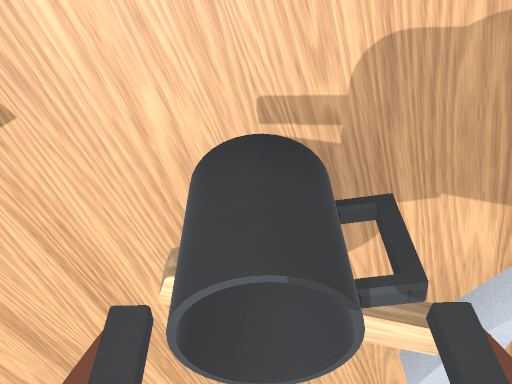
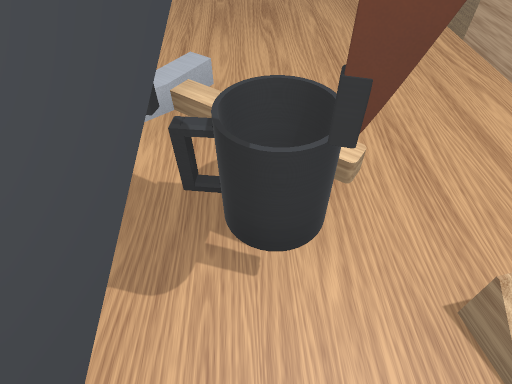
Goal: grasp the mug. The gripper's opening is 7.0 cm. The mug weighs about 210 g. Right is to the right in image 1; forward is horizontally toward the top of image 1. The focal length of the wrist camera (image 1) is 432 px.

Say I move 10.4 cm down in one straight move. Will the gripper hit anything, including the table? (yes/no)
yes

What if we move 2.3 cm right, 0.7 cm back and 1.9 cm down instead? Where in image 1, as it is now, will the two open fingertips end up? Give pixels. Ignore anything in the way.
(245, 270) and (478, 268)

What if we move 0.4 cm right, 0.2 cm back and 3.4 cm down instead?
(185, 224) and (405, 223)
